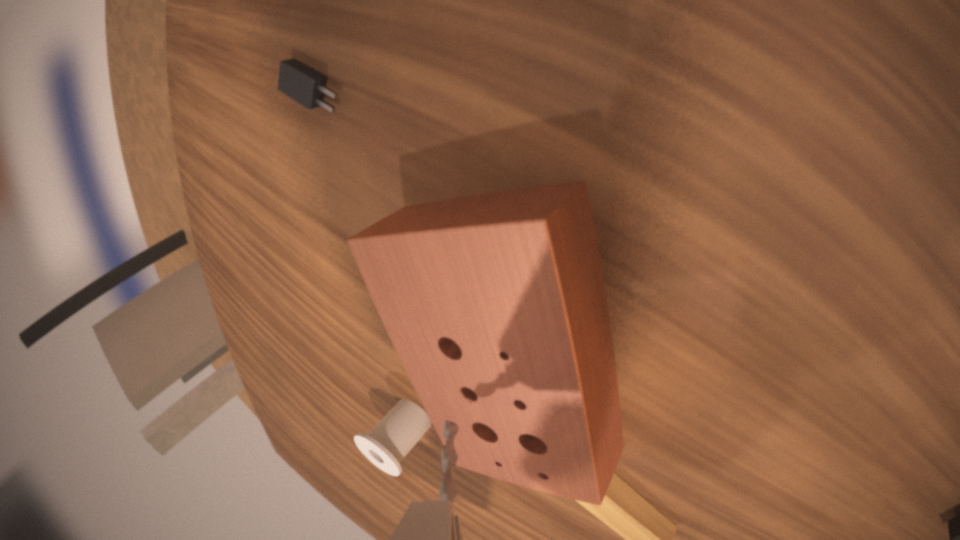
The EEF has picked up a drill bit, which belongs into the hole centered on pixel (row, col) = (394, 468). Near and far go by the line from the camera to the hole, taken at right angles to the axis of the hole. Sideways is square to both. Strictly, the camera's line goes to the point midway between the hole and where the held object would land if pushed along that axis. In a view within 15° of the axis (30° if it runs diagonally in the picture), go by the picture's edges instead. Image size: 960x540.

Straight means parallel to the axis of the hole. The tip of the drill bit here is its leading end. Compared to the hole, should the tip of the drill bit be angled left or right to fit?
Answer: Right.

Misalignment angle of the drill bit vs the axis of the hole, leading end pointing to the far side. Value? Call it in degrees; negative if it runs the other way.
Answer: 23

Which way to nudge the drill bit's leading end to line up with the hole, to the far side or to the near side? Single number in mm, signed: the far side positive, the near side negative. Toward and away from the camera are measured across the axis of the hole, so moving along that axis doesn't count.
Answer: -7

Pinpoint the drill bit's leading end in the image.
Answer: [451, 424]

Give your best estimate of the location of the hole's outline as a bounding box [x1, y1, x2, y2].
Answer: [460, 387, 477, 401]

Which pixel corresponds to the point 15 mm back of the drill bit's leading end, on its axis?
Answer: [449, 464]

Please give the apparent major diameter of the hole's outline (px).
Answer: 19

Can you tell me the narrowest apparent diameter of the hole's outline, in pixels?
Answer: 10

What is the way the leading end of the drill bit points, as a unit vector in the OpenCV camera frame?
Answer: [-0.02, -0.40, 0.92]

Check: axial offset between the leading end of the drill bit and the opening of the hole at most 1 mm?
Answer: no

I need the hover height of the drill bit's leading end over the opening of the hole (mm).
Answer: 8

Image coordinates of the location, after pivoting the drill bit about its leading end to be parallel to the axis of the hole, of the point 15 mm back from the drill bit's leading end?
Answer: [420, 461]

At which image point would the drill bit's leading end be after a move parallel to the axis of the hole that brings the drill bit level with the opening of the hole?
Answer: [465, 406]
